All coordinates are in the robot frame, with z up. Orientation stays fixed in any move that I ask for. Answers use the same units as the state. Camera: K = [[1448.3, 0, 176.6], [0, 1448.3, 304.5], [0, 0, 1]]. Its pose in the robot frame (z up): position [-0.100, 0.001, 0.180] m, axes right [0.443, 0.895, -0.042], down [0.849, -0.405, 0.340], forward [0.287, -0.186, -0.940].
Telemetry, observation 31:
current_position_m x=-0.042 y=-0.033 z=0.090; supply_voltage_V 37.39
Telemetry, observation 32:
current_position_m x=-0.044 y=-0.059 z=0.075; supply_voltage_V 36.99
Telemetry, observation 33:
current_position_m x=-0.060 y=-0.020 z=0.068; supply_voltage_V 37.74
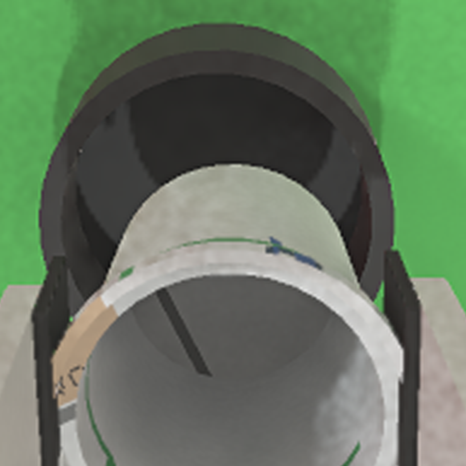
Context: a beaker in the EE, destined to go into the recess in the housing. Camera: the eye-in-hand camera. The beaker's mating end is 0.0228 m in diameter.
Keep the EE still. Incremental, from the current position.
x=0.000 y=0.000 z=0.000
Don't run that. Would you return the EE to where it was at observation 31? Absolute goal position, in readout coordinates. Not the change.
x=-0.042 y=-0.033 z=0.090
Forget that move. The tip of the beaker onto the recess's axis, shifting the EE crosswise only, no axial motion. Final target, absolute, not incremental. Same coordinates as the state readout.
x=-0.062 y=-0.021 z=0.068
